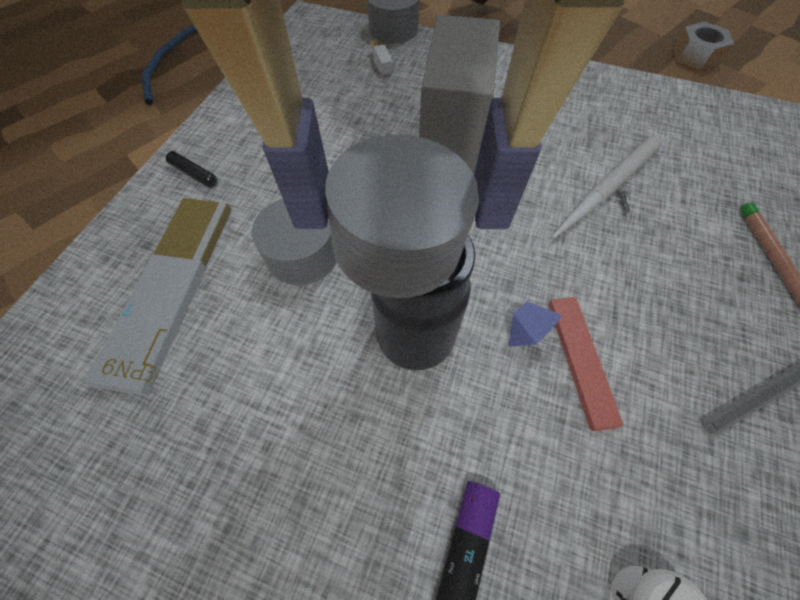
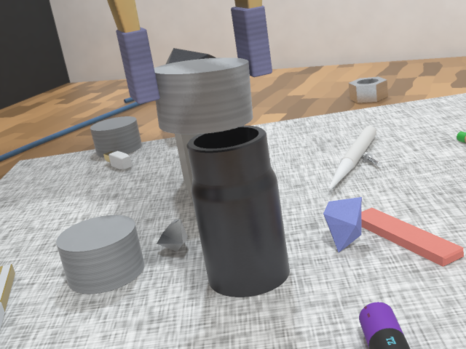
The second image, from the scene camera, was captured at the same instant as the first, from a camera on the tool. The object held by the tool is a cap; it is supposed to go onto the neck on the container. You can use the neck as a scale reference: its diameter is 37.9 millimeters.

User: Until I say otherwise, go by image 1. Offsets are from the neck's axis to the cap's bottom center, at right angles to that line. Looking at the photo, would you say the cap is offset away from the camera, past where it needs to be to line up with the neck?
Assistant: No
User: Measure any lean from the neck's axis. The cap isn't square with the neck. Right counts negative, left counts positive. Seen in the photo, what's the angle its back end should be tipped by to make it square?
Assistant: 4°
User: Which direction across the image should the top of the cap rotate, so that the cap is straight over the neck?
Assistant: Left
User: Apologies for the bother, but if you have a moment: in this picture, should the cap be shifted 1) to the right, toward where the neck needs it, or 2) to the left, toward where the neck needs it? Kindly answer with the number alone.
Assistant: 1
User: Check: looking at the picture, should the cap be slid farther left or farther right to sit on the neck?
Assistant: Farther right
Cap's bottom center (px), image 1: [397, 242]
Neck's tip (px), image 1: [423, 251]
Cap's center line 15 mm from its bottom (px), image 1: [400, 212]
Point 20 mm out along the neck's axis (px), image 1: [426, 215]
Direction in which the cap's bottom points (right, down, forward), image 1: [-0.07, 0.47, 0.88]
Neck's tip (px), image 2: [226, 137]
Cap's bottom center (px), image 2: [206, 121]
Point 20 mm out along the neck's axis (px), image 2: [219, 96]
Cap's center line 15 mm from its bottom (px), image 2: [202, 89]
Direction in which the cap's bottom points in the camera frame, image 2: [0.09, 0.94, 0.32]
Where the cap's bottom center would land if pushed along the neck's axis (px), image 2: [209, 144]
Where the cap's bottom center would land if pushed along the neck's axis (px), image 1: [397, 260]
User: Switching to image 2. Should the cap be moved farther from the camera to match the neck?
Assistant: Yes
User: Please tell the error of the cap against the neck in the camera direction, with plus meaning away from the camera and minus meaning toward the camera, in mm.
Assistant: -6 mm
